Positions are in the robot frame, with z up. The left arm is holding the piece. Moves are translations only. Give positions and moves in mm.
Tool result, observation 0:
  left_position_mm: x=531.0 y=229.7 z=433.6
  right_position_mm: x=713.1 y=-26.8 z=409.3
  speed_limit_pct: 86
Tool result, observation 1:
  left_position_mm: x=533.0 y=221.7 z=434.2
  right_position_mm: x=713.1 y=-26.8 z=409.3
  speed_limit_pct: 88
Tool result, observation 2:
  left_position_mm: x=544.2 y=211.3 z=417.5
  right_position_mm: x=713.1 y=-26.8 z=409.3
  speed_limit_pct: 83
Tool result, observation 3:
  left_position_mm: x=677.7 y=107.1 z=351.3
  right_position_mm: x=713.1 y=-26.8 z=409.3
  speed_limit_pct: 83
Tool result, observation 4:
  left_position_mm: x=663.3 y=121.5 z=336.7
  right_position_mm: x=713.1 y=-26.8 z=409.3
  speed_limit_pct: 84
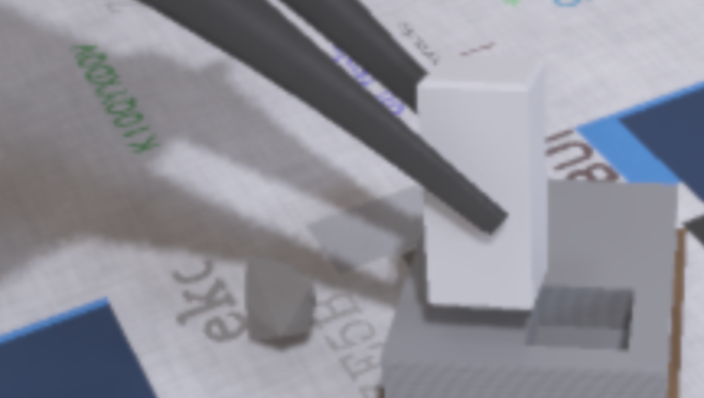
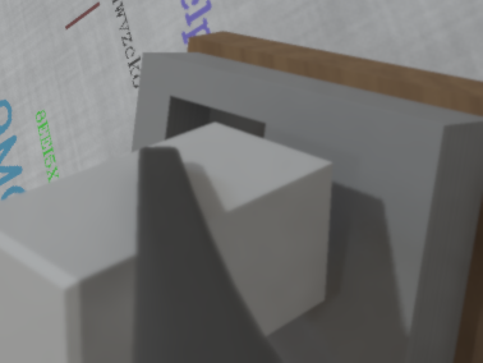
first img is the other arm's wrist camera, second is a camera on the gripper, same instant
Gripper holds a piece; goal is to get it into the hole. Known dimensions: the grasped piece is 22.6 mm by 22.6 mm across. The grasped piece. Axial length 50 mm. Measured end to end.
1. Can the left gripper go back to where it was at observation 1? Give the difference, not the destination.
x=-130.3 y=100.2 z=97.5
